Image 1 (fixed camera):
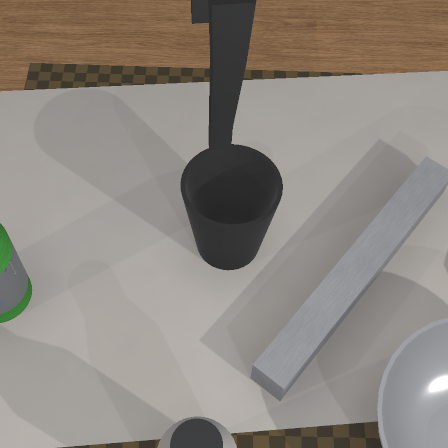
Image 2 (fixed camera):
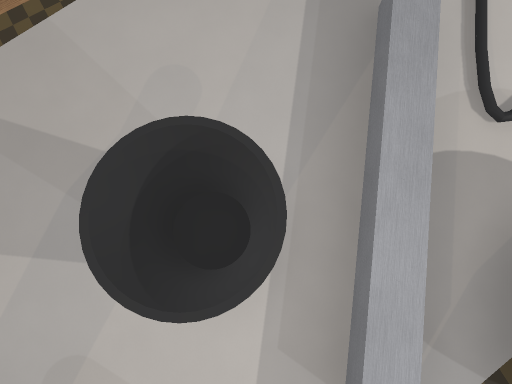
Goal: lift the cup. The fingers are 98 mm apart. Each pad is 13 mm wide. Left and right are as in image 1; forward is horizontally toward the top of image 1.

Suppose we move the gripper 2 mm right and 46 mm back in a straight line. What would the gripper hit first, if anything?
Nothing
